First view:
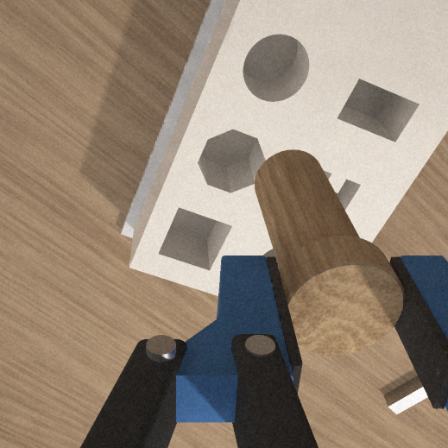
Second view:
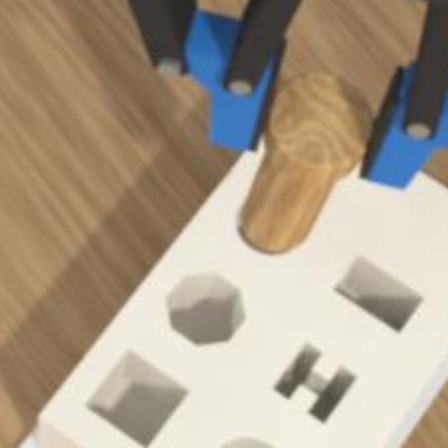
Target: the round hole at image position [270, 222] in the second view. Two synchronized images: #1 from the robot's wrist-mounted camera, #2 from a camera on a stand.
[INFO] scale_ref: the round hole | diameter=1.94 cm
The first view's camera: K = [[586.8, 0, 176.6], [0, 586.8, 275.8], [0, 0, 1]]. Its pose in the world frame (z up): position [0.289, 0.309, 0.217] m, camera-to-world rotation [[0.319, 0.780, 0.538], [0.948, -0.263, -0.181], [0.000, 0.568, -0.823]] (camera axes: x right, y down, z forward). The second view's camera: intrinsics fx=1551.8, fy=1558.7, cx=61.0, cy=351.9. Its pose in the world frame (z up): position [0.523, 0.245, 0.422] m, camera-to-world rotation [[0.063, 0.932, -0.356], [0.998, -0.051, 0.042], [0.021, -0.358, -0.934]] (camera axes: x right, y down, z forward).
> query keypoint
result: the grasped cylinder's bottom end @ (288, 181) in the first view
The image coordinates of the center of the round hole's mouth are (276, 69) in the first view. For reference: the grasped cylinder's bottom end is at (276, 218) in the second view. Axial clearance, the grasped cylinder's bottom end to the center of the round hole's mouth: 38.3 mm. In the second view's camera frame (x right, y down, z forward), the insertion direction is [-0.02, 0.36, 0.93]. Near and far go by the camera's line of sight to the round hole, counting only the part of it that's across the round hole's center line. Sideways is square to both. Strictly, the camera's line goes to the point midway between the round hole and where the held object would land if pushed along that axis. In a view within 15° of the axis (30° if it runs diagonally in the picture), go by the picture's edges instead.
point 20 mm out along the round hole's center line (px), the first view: (286, 89)
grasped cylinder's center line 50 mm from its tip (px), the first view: (340, 303)
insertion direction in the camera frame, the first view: [0.00, -0.57, 0.82]
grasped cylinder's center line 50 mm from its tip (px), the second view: (319, 124)
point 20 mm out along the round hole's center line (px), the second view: (282, 189)
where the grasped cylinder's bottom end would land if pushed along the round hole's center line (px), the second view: (255, 281)
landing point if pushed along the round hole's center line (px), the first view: (269, 128)
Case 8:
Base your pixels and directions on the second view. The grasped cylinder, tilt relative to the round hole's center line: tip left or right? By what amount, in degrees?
left, 3°
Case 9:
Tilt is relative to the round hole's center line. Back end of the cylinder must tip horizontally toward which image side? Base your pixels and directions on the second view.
Left
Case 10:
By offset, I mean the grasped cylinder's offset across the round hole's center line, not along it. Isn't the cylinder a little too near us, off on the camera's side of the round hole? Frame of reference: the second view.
Yes
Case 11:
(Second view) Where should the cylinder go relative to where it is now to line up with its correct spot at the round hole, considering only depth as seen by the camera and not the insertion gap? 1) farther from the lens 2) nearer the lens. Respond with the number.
1
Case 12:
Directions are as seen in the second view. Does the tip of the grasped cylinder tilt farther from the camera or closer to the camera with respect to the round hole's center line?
farther
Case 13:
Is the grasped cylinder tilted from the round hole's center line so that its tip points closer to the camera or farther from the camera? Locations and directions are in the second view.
farther
